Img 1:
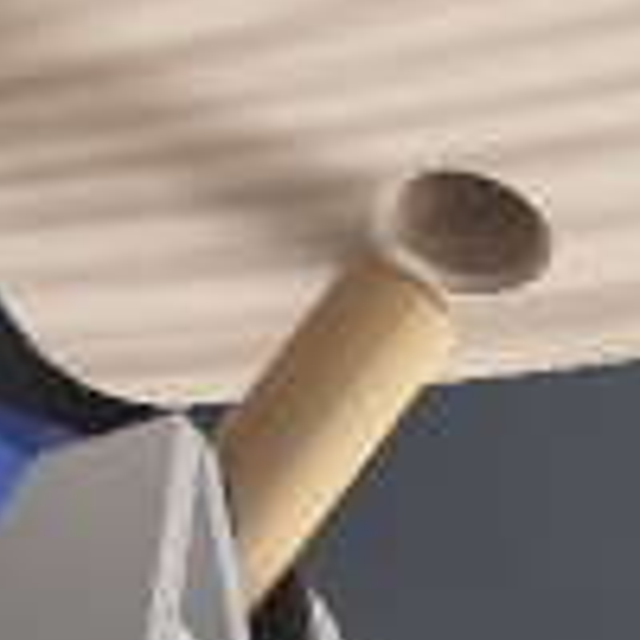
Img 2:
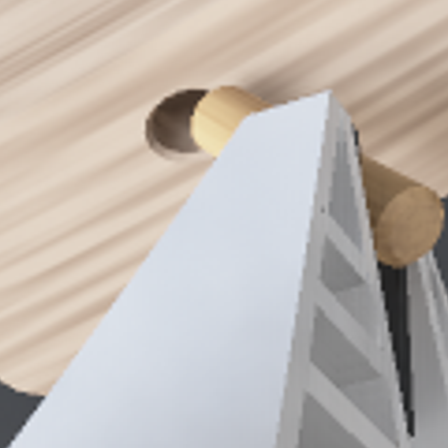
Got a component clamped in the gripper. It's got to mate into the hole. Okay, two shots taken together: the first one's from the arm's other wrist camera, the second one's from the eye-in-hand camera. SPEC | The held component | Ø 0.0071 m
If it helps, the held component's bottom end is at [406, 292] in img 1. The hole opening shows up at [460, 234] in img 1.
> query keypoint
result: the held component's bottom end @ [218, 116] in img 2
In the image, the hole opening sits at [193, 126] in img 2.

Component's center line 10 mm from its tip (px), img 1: [298, 436]
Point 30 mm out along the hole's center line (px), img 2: [264, 346]
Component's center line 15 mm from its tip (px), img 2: [308, 169]
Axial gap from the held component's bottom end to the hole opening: 2.4 mm
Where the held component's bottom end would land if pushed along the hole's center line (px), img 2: [213, 102]
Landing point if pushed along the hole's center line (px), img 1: [416, 259]
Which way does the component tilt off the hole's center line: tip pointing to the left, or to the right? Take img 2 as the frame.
Left
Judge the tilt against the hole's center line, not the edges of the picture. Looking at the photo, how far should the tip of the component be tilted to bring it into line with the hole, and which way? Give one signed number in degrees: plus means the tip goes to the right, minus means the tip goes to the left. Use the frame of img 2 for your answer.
23°
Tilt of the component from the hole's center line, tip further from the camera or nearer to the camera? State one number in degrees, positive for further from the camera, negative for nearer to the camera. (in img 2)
10
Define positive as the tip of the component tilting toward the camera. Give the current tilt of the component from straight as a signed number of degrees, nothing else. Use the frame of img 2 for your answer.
-10
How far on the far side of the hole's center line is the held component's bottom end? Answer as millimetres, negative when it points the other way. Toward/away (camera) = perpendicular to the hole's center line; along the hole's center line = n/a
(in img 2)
-2.3
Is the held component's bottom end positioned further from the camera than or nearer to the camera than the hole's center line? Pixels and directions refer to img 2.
Nearer
